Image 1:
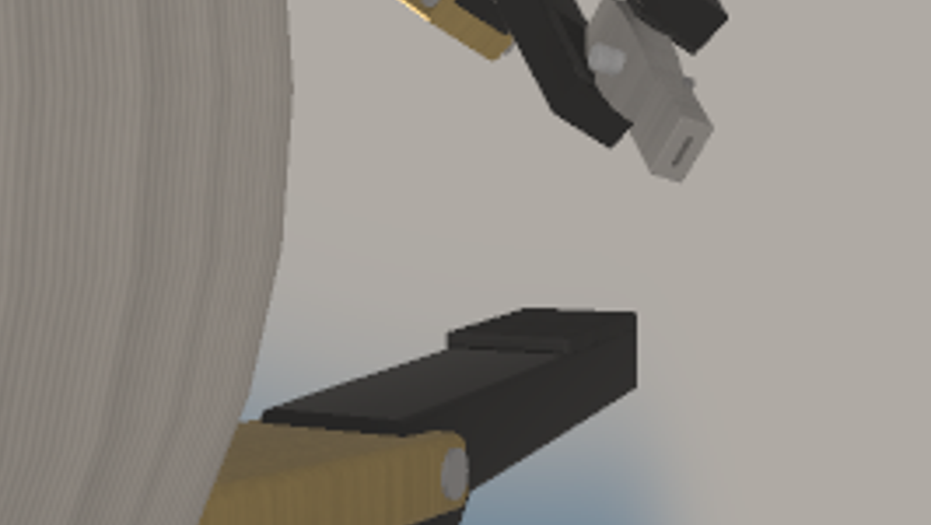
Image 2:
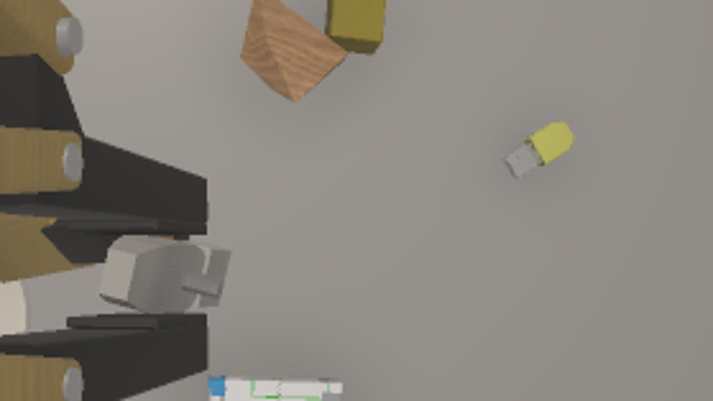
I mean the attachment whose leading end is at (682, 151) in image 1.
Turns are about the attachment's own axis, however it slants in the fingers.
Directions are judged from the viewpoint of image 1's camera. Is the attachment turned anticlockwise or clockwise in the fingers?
anticlockwise
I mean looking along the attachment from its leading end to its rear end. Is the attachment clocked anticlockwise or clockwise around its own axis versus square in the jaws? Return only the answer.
anticlockwise
